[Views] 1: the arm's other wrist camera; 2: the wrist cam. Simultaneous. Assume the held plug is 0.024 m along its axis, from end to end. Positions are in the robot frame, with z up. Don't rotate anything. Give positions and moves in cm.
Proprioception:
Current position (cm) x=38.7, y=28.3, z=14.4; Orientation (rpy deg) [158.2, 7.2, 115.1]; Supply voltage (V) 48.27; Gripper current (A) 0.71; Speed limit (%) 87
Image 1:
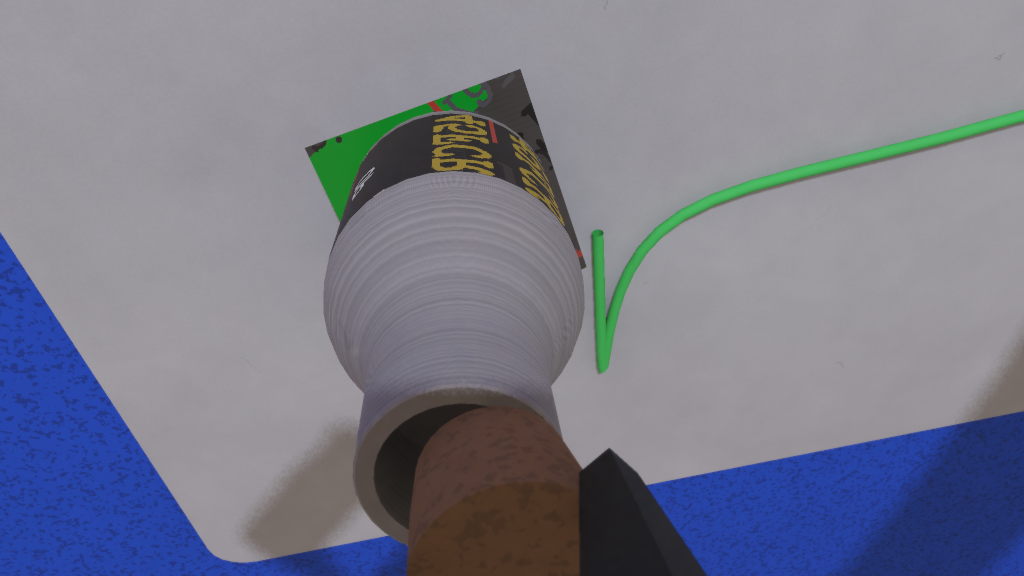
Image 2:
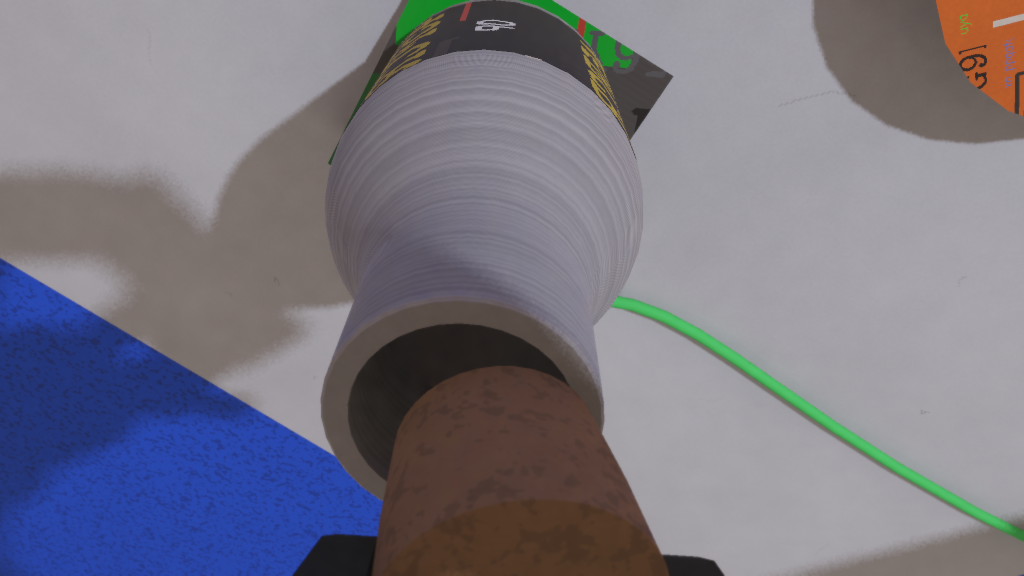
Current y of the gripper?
28.3 cm

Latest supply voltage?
48.27 V

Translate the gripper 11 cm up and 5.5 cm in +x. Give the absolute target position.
x=44.2, y=28.3, z=25.4
